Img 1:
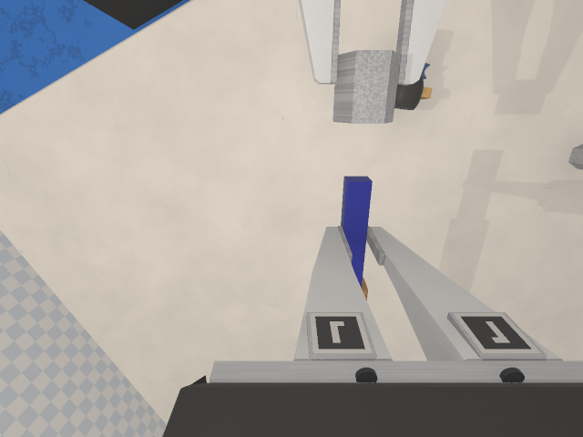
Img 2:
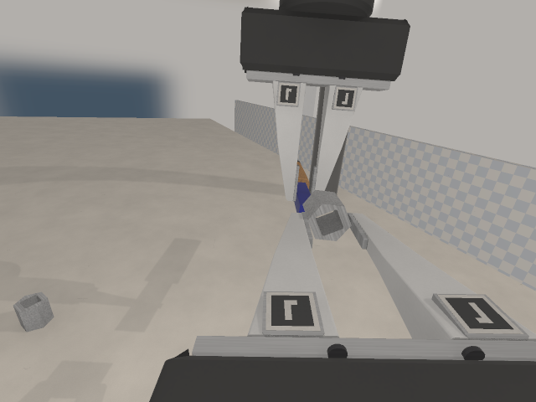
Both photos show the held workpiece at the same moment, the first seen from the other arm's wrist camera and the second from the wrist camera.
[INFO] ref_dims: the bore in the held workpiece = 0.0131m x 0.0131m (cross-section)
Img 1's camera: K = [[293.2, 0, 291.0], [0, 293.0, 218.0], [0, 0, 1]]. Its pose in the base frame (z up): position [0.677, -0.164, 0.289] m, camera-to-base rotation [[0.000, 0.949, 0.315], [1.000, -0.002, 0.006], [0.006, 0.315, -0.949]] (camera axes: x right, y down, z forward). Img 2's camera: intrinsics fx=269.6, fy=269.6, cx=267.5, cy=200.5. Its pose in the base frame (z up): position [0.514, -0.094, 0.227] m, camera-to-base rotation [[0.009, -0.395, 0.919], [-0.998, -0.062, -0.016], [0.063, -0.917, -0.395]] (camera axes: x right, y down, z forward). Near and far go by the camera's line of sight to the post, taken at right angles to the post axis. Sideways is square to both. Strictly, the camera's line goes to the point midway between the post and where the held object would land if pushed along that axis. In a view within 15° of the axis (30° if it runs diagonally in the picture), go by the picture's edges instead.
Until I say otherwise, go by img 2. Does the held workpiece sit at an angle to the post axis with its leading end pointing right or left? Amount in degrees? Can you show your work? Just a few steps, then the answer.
Leading end at [321, 206]
20 mm back along its center line: [327, 219]
If it were straight, that would be at [327, 219]
The difference has a component of 0.0 px left
At about 1.71 px/mm, that's 0.0 / 1.71 = 0.0 mm
Its tail end leans asin(0.0 / 20) = 0° that way
Final answer: 0°
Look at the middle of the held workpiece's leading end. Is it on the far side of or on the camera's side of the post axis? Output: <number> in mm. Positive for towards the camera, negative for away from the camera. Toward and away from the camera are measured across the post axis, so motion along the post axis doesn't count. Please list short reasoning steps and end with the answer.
Img 2: leading end at [321, 206], post at [307, 212]
Img 1: leading end at [362, 122], post at [357, 178]
Let g be the gap along the axis, d the offset away from img 2's camera, and s the offset to the right in img 2
s ≈ 11.2 mm
In img 2 it looks -1.0 mm out along the axis: 0.41 g + 0.91 d - 0.06 s = -1.0
In img 1 it looks 24.3 mm out along the axis: 0.97 g + 0.17 d - 0.15 s = 24.3
Solving: g = 29.1 mm, d = -13.5 mm
Final answer: 13.5
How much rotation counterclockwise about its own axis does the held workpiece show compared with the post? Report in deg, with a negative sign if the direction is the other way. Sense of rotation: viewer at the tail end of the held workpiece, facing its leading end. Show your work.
Across its leading end, its midline runs from [305, 212] to [337, 200]
Matched to the post, that would run from [304, 205] to [338, 208]
So it's rolled about 28° counterclockwise
Final answer: 28
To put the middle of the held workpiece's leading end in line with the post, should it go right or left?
Left
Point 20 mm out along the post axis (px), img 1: [360, 139]
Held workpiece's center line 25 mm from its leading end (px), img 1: [368, 56]
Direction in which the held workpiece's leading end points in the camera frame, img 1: [0.00, 0.93, 0.36]
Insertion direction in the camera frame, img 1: [0.00, 0.93, 0.36]
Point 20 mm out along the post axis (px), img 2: [310, 223]
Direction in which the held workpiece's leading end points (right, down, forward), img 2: [0.01, -0.35, 0.94]
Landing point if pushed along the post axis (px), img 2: [314, 192]
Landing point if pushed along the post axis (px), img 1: [357, 187]
